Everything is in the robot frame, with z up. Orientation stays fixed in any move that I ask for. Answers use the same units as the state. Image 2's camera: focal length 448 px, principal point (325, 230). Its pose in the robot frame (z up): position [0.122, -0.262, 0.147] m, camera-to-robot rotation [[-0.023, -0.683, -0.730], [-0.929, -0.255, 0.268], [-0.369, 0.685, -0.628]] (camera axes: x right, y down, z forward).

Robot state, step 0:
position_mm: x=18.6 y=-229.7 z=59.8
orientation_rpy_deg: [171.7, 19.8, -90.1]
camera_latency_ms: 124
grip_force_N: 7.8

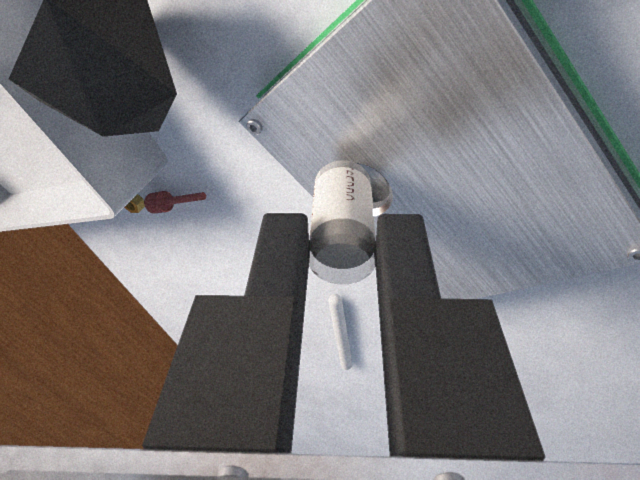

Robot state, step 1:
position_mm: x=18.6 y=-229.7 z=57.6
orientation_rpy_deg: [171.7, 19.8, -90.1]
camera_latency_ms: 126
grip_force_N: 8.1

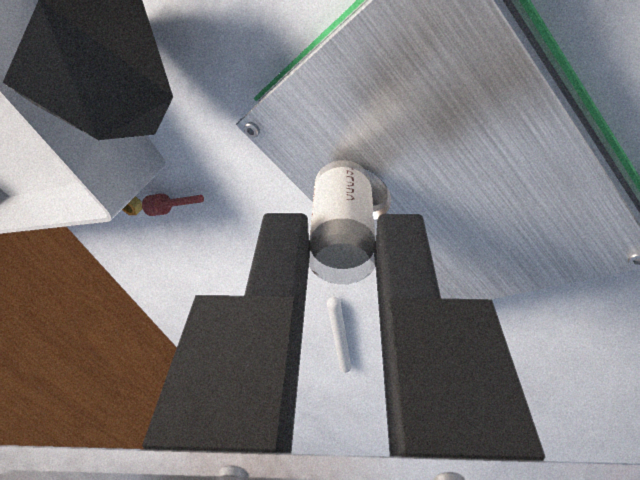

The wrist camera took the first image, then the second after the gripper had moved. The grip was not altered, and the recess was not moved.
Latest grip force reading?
8.1 N
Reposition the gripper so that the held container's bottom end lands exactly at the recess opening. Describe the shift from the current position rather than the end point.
x=-7.4 y=-5.0 z=-3.2
